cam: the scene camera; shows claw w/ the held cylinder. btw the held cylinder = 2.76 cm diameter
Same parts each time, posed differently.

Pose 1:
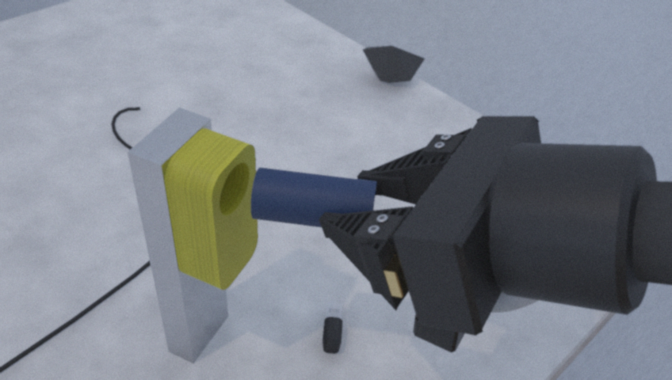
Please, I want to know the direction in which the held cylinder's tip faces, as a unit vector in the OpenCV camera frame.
[-0.99, -0.12, 0.08]
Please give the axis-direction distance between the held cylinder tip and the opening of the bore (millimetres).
12.5

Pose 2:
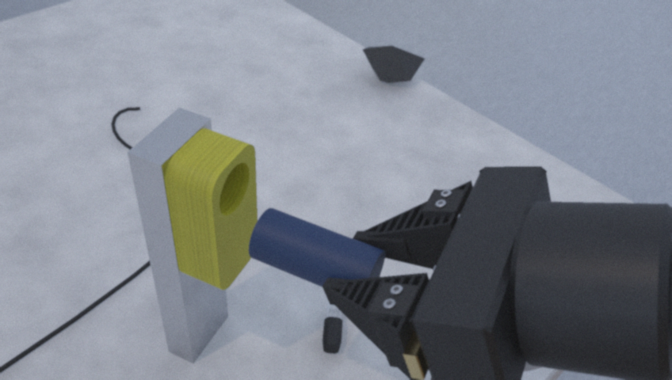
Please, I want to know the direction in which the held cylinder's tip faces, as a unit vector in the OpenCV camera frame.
[-0.90, -0.33, 0.27]
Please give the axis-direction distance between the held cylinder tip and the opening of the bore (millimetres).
26.3

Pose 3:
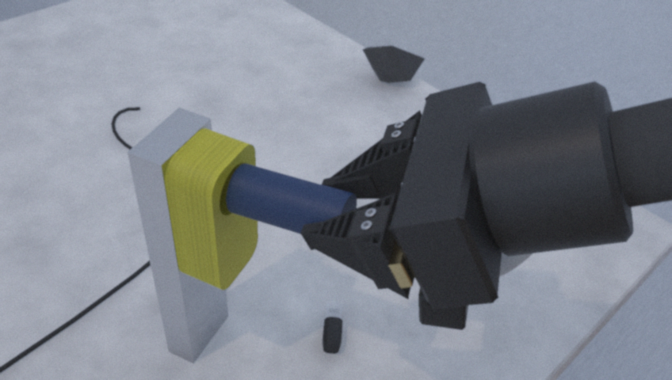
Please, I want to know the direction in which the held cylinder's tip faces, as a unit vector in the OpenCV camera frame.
[-0.92, -0.26, 0.30]
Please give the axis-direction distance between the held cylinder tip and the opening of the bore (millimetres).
1.7

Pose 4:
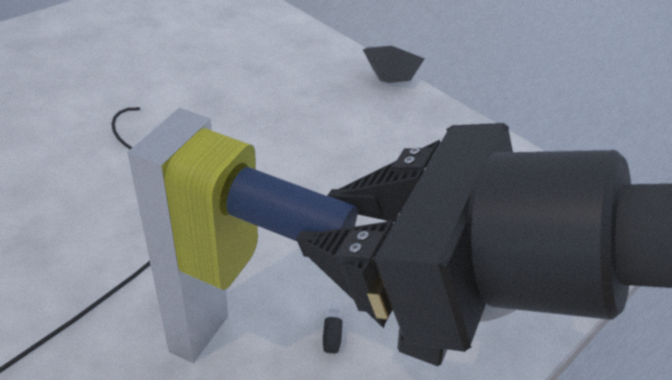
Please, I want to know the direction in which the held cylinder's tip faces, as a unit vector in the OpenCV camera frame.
[-0.90, -0.33, 0.27]
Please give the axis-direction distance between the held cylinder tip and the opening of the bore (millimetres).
3.6

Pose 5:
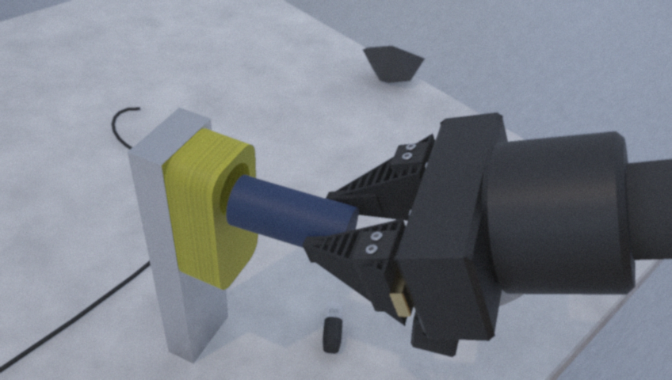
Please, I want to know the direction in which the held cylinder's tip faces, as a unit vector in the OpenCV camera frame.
[-0.94, -0.27, 0.21]
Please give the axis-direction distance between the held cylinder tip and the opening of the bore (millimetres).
5.9

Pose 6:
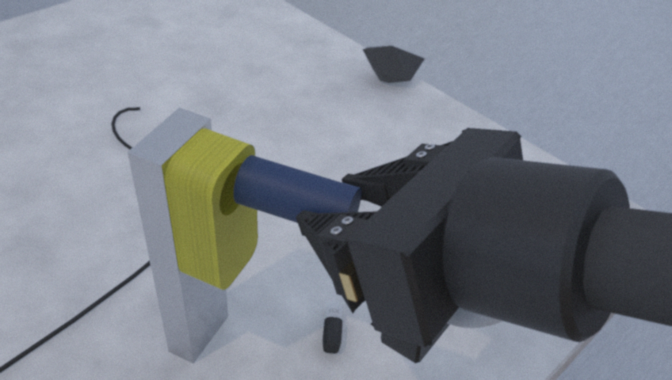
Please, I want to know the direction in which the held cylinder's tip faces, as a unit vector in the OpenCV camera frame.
[-0.93, -0.29, 0.23]
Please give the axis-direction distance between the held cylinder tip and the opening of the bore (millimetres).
1.1

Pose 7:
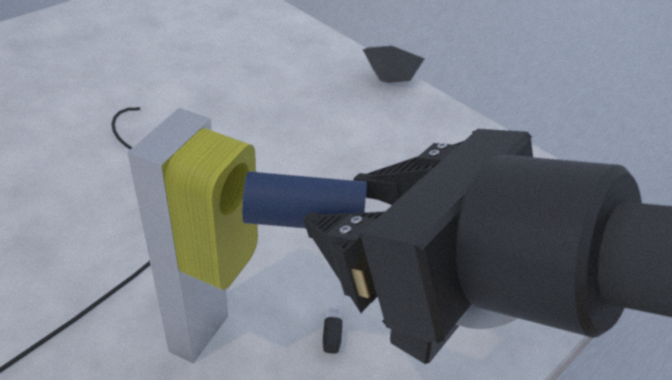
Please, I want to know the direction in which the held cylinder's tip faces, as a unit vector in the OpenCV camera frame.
[-1.00, -0.09, -0.01]
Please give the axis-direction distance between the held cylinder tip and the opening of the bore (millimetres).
8.8

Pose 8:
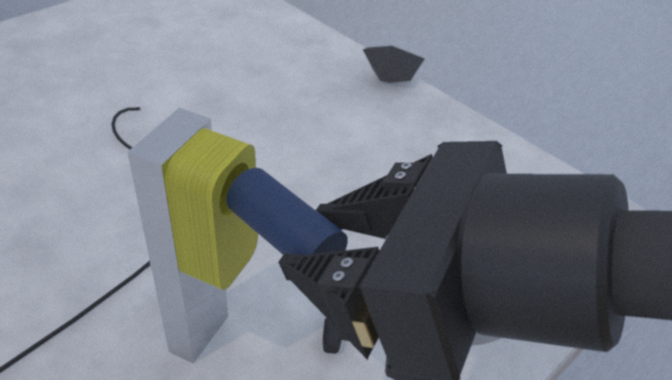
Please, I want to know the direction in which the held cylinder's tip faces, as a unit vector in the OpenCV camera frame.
[-0.70, -0.51, 0.50]
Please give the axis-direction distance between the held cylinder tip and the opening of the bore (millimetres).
6.6
